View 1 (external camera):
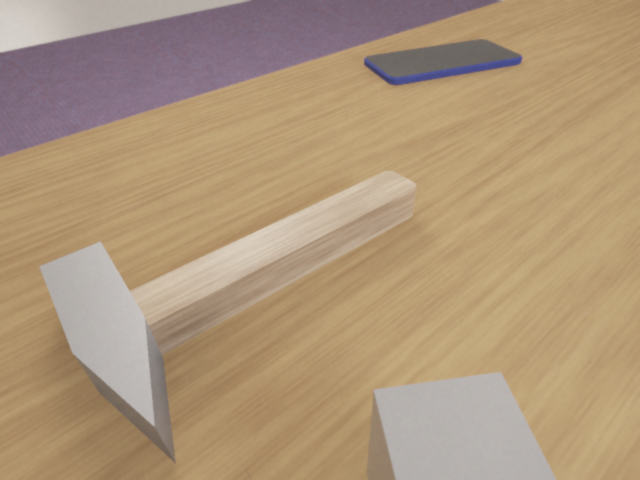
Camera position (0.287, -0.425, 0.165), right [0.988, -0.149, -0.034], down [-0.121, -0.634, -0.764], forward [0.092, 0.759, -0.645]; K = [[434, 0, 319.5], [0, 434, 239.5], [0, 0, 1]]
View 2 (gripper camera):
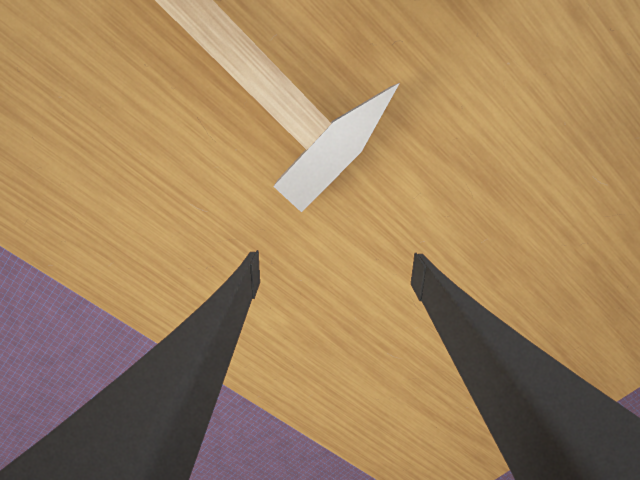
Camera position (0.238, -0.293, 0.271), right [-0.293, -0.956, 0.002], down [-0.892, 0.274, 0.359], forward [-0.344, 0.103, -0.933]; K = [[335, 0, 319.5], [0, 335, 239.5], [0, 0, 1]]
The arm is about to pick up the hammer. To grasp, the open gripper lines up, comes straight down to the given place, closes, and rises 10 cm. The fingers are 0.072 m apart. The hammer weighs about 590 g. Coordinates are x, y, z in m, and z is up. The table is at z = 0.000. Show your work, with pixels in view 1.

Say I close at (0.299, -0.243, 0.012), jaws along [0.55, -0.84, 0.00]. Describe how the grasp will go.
Open fingertips: (263, 211) and (348, 272)
Their height above the table: 0.012 m
Way in: clear.
The fingers overlap it by 0.010 m from their tips.
Width at the pads: 0.026 m
Once gripped, the pads press on it head-on.
Weight: about 590 g
Center of mass: (128, 319), 0.095 m horizontally from the middle of where it's gripped
That's more twist than the pads can resist.
Answer: It swings in the fingers, since they grip too far from its center of mass.
